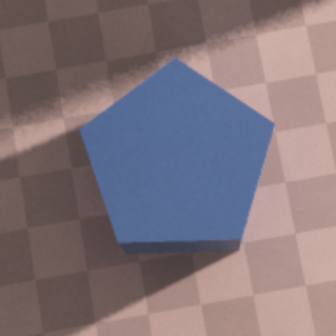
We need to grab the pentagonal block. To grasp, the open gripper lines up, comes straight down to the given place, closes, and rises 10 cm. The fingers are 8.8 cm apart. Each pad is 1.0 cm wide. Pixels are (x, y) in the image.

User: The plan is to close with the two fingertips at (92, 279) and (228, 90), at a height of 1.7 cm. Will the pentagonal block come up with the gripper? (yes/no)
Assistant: yes
